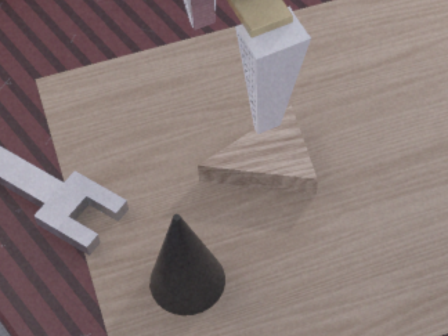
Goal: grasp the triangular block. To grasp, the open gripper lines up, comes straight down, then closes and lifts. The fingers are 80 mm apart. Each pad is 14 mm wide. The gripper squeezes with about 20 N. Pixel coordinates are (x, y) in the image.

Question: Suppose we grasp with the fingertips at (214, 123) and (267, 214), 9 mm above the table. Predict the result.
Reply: It's held firmly, and lifts cleanly.
